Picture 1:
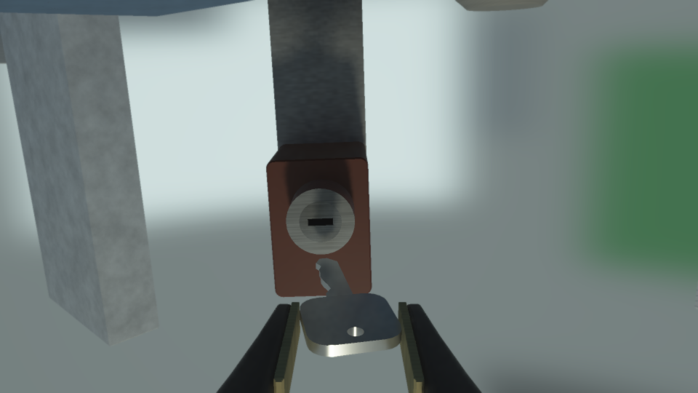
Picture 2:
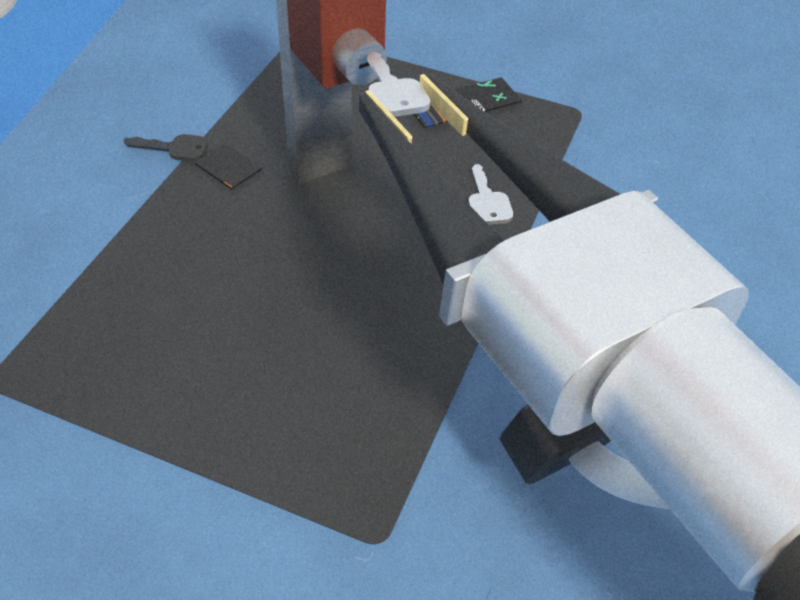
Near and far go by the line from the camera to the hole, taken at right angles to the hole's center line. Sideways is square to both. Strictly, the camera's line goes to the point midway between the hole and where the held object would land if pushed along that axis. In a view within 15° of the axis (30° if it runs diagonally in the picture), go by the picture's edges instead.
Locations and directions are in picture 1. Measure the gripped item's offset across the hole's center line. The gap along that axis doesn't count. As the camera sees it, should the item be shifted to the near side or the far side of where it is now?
the near side

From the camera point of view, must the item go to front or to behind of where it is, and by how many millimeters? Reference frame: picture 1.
To front, 10.1 mm

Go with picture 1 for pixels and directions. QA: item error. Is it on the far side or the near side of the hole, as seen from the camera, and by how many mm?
Far side, 10.1 mm

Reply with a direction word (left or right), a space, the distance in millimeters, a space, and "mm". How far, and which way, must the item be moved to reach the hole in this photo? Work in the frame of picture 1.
left 2.7 mm

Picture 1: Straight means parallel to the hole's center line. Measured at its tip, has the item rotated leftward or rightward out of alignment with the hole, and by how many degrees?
Leftward, 13°

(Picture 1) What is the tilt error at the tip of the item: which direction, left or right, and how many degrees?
Left, 13°

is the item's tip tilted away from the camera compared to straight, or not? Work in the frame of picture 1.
no

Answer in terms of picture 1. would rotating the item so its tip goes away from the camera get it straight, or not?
yes
